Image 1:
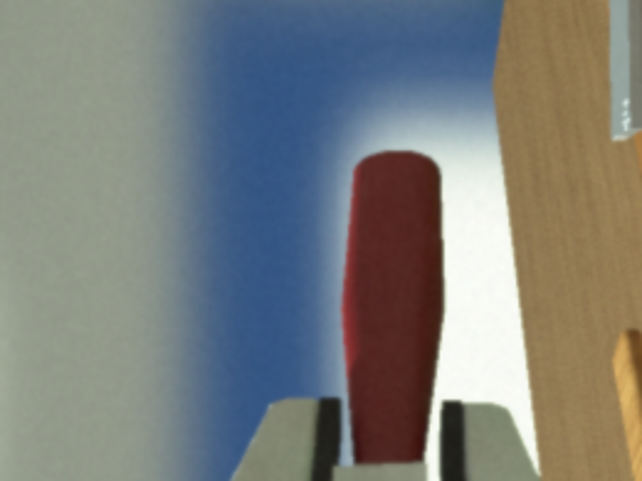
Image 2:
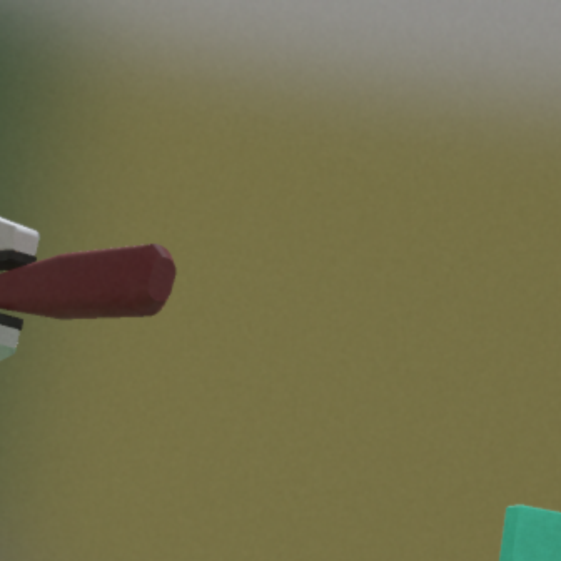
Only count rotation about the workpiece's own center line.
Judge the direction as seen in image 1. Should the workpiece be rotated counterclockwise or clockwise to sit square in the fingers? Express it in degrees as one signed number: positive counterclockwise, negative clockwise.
-4
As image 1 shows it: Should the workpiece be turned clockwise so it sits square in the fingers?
yes
